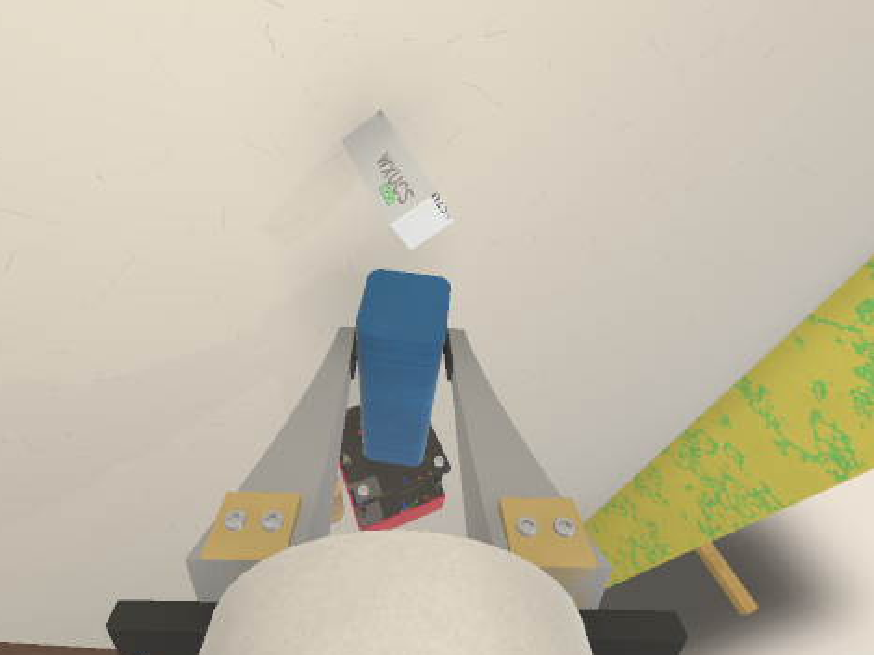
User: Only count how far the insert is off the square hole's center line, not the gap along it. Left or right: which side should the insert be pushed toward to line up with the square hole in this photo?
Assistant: left
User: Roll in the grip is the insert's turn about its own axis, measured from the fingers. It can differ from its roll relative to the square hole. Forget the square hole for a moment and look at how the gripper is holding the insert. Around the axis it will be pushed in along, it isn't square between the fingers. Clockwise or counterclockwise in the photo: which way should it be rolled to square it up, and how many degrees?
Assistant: counterclockwise, 7 degrees
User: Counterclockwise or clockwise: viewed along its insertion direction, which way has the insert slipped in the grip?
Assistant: It has slipped clockwise in the grip.
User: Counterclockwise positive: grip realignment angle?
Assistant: +7°
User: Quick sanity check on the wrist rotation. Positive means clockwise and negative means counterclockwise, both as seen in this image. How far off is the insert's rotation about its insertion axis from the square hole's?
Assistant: 30°
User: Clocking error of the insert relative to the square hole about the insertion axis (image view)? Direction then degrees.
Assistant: CW 30 deg
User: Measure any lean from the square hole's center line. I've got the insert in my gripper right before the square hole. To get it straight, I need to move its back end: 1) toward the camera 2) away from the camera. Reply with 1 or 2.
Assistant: 1
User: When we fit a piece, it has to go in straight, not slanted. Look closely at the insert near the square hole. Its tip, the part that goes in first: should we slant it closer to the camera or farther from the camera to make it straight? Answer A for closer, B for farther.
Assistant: B
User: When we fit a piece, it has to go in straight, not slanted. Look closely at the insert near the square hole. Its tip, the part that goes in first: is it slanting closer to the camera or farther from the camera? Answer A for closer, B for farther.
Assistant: A
